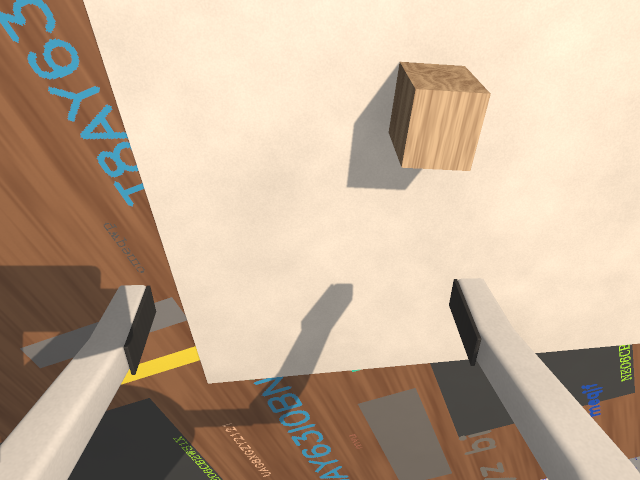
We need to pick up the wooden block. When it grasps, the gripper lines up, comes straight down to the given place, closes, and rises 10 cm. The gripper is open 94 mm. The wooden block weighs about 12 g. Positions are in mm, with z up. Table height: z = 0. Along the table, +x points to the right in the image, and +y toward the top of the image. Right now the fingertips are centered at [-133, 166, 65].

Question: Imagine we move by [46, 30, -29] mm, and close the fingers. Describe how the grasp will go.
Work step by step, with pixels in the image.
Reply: Open fingertips: [298, 167] and [578, 163]
Their height above the table: 36 mm
Way in: clear.
Between the pads: nothing. They close 5 mm short of it.
Answer: The fingers miss it, and close on air.
